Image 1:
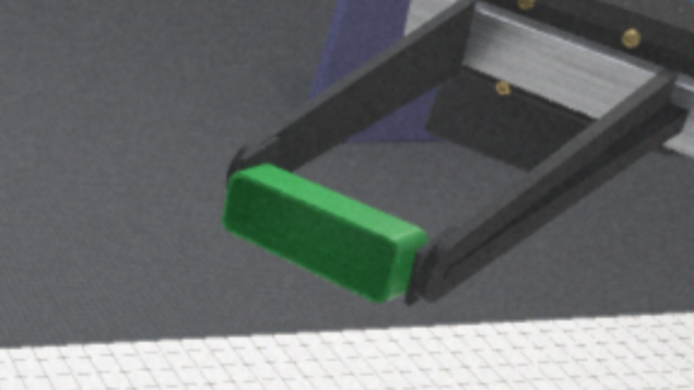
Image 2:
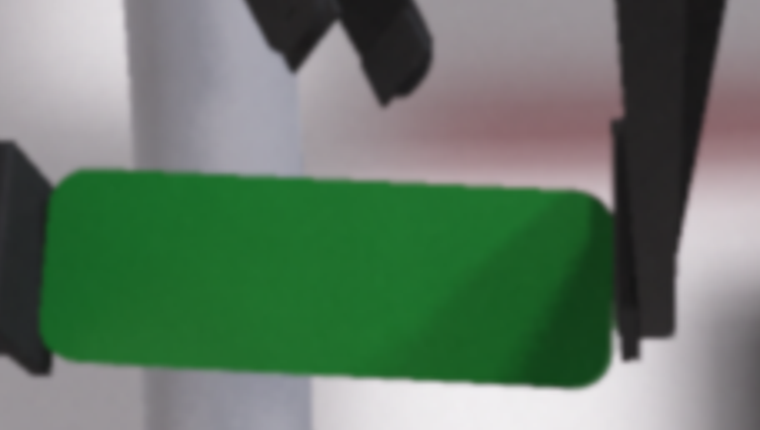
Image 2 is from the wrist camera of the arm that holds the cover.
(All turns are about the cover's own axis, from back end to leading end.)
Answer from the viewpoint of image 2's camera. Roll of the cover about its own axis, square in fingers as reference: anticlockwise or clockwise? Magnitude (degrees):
5° clockwise
